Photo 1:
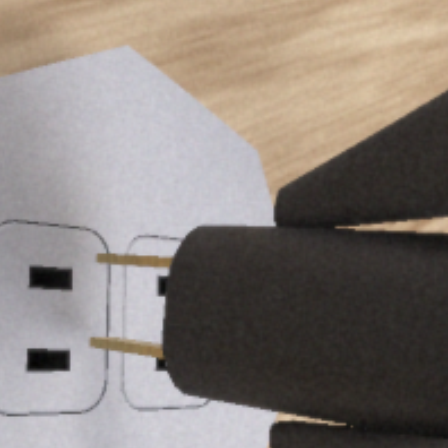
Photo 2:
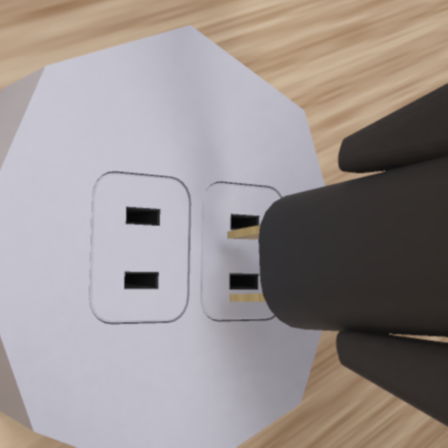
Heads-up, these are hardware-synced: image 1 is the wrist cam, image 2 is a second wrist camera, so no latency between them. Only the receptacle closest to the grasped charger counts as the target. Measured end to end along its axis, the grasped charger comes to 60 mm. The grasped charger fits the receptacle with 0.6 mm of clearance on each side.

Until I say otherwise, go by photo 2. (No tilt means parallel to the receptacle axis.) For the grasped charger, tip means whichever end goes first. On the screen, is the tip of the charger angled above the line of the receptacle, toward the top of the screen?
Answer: No
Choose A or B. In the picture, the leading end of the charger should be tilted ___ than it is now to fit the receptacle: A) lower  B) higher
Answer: B
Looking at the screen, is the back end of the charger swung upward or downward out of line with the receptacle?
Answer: upward
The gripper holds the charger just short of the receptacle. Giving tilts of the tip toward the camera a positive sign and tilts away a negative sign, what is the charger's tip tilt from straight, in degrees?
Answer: -10°
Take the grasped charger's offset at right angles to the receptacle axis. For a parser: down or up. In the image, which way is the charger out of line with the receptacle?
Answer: down
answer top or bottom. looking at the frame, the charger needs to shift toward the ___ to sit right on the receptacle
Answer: top
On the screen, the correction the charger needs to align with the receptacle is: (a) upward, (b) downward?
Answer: (a) upward
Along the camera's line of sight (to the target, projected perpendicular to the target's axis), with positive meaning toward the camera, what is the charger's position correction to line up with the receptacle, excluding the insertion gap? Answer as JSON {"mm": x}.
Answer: {"mm": -6.3}
